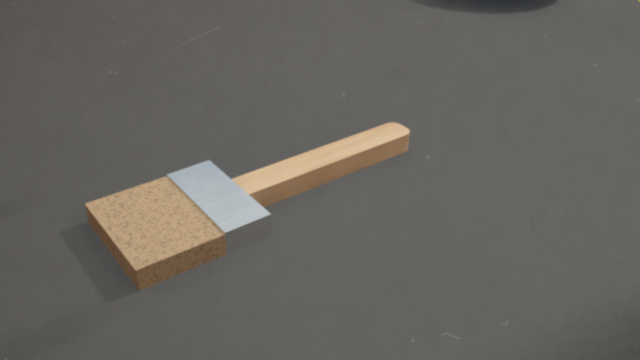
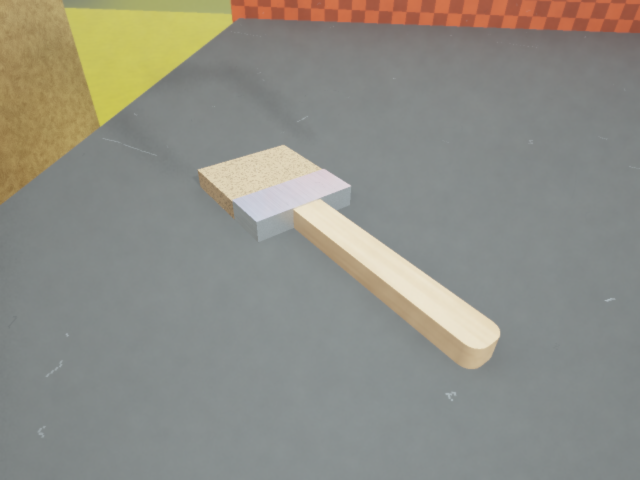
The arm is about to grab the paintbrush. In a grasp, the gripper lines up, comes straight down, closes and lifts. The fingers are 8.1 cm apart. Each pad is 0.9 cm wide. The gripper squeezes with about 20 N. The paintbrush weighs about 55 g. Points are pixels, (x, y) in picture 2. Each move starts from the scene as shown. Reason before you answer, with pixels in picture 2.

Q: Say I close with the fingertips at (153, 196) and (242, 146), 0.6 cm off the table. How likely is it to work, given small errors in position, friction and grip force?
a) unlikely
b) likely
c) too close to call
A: Way in: clear.
Between the pads: nothing. They close 0.3 cm to the side of it.
Answer: a

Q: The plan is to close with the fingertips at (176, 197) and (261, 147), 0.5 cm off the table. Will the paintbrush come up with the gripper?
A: Way in: clear.
The fingers overlap it by 0.7 cm from their tips.
They only catch its edge, so the first finger pushes it aside.
Answer: No
